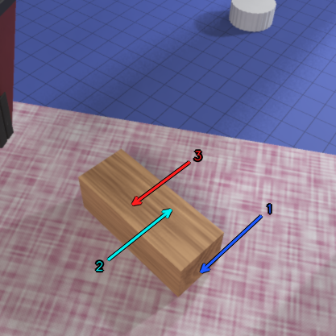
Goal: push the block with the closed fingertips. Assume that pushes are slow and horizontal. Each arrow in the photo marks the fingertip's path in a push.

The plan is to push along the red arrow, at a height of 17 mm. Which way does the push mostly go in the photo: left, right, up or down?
left

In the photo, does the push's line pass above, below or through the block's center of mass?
Above it

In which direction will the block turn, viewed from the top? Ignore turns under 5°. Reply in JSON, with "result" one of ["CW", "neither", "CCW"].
{"result": "CCW"}
